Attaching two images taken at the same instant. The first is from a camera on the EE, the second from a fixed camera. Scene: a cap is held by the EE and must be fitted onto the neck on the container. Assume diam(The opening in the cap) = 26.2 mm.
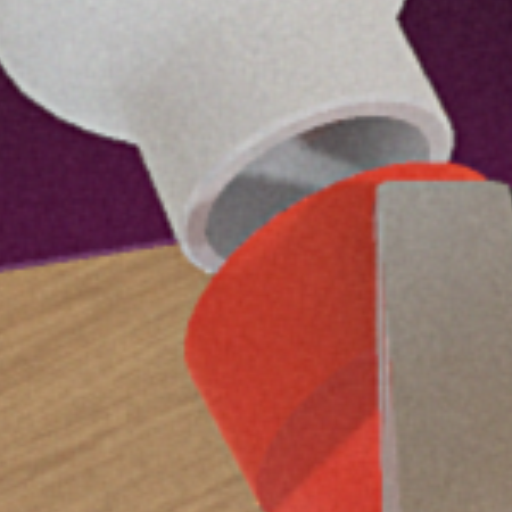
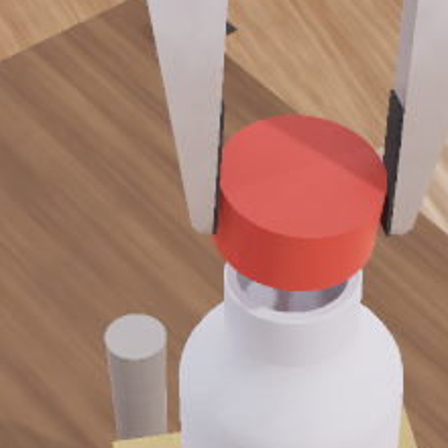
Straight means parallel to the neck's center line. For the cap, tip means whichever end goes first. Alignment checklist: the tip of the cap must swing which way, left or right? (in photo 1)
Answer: right

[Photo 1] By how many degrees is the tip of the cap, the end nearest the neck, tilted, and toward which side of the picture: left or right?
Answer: 6° to the left

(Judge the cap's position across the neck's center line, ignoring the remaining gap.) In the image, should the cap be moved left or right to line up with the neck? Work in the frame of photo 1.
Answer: Right

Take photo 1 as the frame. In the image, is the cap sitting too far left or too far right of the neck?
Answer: Left

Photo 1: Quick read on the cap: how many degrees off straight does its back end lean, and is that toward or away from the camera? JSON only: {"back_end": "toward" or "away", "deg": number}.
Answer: {"back_end": "toward", "deg": 4}
